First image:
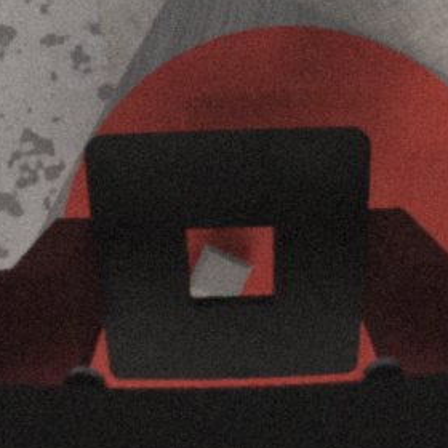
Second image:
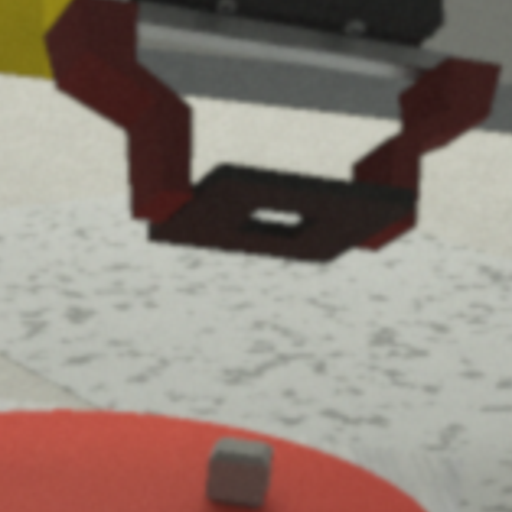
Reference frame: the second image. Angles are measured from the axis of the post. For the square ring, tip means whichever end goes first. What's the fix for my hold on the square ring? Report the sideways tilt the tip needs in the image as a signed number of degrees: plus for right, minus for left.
-5°
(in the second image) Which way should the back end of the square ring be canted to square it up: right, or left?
It should be canted right.
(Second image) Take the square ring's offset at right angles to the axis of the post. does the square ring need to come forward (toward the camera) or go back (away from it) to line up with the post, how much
forward, 1.9 mm
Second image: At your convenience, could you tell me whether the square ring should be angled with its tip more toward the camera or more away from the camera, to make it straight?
Away
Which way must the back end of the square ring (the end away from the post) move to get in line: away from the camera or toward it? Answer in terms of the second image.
Toward it
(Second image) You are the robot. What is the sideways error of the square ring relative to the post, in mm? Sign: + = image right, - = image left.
+2.8 mm
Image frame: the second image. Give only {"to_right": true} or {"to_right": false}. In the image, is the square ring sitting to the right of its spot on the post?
{"to_right": true}
